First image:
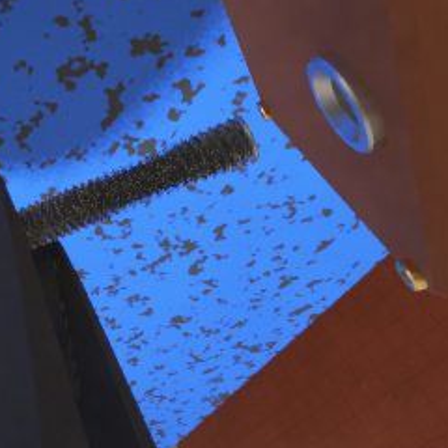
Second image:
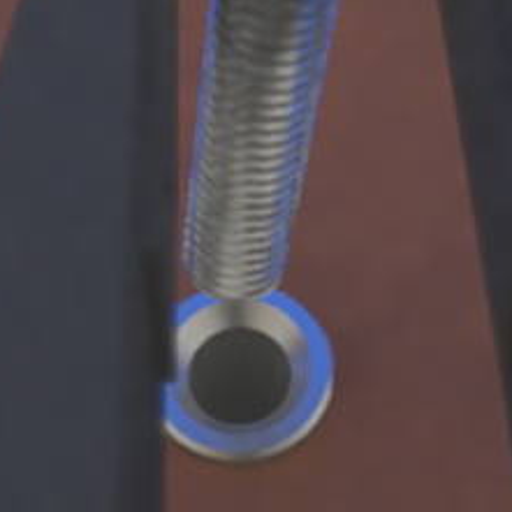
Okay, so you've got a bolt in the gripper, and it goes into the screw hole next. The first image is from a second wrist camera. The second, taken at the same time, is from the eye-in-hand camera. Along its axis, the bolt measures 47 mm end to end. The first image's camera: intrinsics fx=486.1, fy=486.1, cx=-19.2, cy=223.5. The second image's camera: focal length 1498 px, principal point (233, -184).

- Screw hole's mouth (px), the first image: (336, 107)
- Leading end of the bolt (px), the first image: (247, 137)
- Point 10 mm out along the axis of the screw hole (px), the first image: (261, 144)
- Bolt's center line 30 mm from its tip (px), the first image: (63, 213)
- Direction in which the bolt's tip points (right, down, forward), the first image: [0.87, -0.37, -0.32]
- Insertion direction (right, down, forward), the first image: [0.80, -0.45, -0.39]
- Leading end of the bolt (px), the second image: (234, 260)
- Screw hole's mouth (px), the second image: (238, 364)
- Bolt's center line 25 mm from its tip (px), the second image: (266, 45)
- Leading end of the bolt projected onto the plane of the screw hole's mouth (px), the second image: (238, 335)
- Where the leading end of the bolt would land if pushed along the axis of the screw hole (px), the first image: (326, 97)
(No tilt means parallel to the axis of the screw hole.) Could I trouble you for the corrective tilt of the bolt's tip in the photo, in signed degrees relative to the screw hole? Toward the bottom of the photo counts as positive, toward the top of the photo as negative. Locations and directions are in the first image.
-5°
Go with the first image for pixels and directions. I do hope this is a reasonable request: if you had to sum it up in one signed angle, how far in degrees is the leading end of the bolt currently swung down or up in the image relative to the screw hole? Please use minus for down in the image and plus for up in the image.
-5°
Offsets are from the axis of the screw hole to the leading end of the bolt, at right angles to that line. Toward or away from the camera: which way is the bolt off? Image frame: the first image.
Away from the camera
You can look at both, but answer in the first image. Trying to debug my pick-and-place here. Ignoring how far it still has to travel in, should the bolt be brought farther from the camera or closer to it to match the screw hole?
Closer
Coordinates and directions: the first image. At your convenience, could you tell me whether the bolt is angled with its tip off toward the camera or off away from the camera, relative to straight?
Away
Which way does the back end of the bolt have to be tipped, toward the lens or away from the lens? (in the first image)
Away from the lens
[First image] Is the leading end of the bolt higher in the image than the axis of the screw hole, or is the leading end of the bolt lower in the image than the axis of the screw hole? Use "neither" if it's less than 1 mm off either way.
Higher
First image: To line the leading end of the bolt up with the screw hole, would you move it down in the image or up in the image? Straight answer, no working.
Down
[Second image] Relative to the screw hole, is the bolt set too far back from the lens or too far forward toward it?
Too far back from the lens, 2.5 mm.
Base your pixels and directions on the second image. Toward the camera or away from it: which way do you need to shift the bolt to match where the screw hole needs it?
Toward
